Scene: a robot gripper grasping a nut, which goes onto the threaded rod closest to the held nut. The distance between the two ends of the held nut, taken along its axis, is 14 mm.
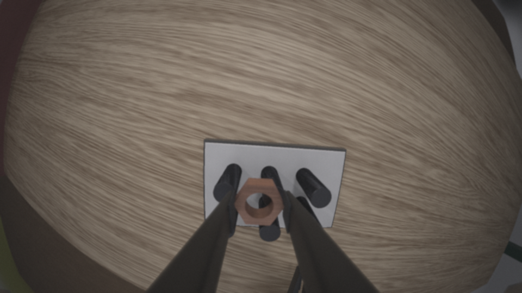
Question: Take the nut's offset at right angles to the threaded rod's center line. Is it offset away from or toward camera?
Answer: Toward
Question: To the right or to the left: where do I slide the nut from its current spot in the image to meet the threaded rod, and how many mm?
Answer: To the right, 9.7 mm
